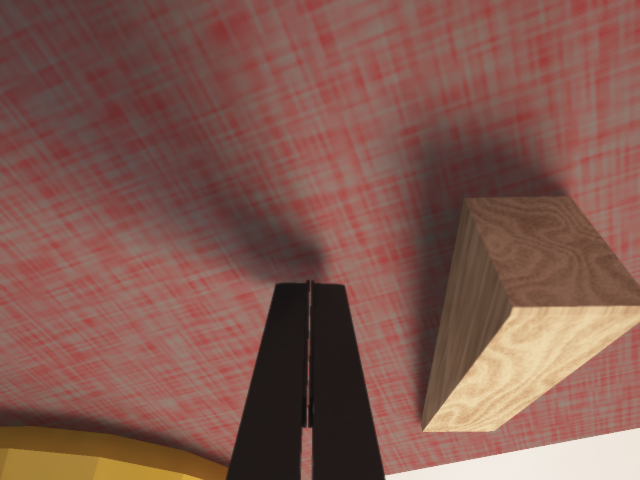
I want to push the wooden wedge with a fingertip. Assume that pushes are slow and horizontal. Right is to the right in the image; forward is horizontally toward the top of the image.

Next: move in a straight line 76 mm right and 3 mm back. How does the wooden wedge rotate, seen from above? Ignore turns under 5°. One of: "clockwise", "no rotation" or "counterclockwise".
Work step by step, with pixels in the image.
The push goes from [310, 295] to [607, 302].
In the image, it goes mostly right.
The center of mass is at [502, 334]. Projected to the push's height, it's at [495, 316].
The push's line passes above the center of mass.
Pushing right, above the center of mass, turns it clockwise.
Answer: clockwise
